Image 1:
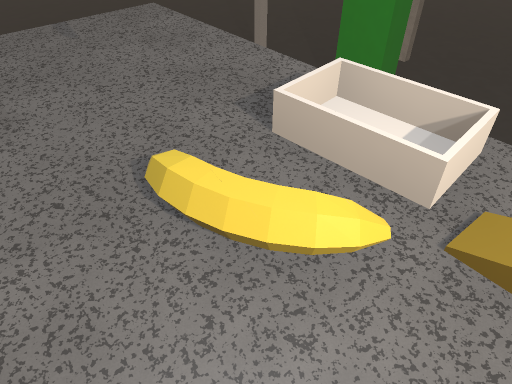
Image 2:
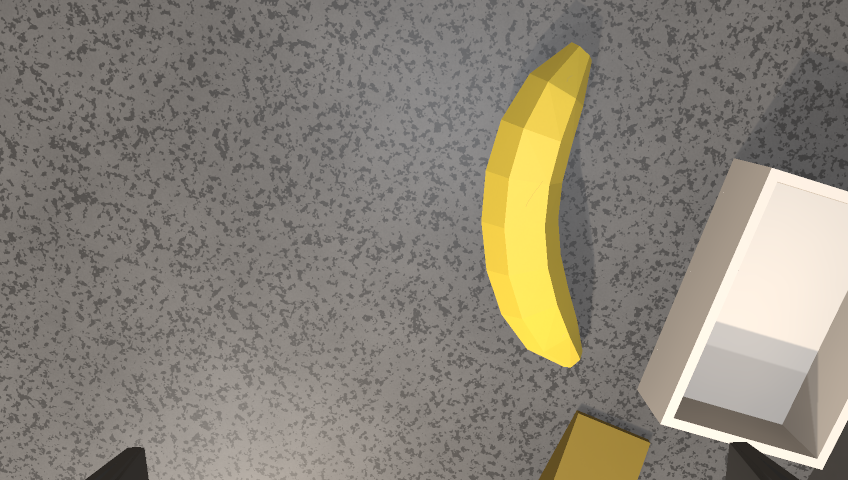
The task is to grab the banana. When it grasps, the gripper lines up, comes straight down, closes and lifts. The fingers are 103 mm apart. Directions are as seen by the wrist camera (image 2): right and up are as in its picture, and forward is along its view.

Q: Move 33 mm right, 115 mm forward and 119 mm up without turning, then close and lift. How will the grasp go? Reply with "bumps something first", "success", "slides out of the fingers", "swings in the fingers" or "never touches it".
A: never touches it
